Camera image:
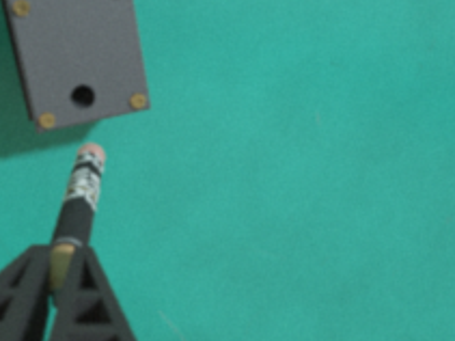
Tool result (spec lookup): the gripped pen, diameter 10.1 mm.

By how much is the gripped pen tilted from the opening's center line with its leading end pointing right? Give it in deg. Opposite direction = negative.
10.9
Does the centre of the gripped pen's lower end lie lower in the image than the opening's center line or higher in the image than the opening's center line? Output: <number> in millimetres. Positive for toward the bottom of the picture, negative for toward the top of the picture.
12.8
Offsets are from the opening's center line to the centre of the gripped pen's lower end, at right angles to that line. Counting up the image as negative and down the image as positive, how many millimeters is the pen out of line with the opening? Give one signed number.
+12.8 mm
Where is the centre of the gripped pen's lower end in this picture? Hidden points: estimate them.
[90, 156]
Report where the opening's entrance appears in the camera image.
[82, 97]
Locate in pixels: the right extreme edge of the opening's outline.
[95, 96]
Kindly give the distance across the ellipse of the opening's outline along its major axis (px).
25
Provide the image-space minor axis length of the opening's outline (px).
25
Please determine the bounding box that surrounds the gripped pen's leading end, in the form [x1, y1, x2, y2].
[79, 145, 101, 166]
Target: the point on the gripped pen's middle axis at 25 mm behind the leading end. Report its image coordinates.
[85, 177]
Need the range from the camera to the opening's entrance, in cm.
29.0 cm
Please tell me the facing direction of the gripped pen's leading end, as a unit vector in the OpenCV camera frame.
[0.01, -0.32, 0.95]
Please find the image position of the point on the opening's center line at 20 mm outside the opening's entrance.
[88, 107]
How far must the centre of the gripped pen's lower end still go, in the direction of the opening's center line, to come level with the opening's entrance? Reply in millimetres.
Unclear when looking along the axis: probably 24 to 54 mm. A side view would help.
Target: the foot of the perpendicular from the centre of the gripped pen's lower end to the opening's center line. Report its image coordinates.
[96, 121]
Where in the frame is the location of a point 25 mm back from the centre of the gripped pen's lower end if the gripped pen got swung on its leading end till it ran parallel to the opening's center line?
[100, 178]
